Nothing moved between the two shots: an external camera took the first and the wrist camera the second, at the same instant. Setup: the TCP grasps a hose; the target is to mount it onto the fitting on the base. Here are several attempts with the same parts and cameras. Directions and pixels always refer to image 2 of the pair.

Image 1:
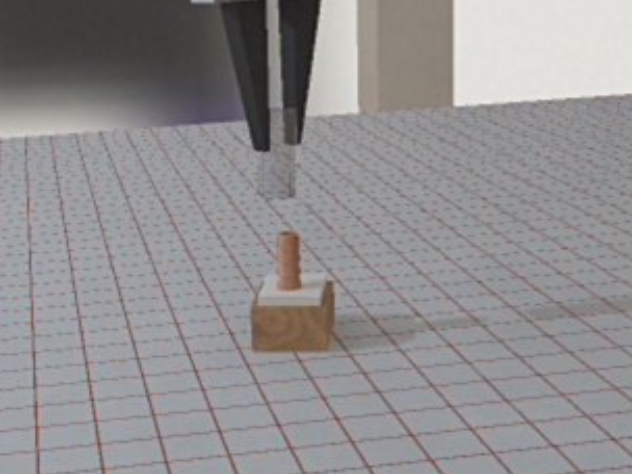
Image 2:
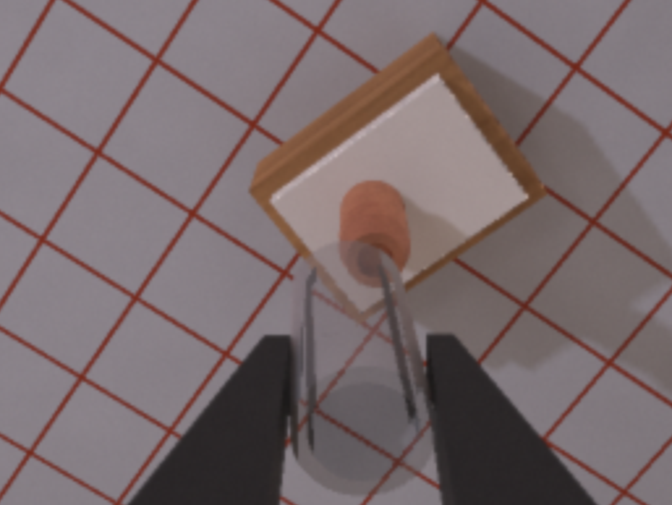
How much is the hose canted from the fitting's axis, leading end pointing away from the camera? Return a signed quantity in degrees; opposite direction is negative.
-1
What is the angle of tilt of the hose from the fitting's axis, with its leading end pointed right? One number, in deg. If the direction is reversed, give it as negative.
-3
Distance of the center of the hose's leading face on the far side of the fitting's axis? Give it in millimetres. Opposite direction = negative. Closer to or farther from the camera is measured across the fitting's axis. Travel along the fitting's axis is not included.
-2.1
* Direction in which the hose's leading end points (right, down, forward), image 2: [-0.03, -0.33, 0.94]

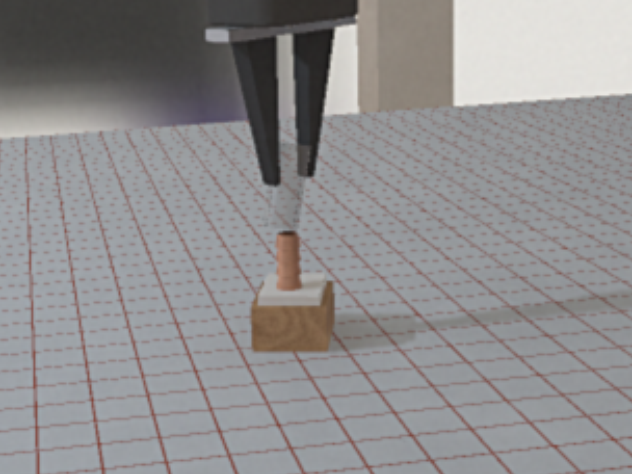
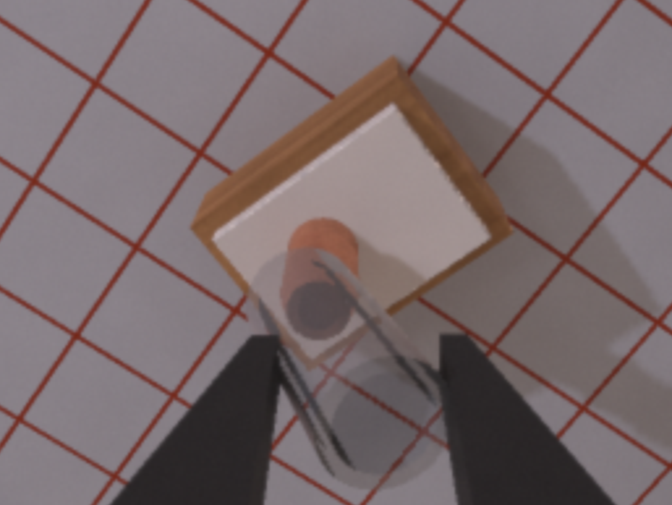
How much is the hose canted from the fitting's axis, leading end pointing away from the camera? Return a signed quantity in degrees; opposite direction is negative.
3
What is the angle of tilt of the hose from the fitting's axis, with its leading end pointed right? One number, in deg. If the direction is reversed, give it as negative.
-17
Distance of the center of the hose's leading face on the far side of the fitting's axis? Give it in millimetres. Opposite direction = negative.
-2.6
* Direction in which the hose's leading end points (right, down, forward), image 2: [-0.27, -0.28, 0.92]
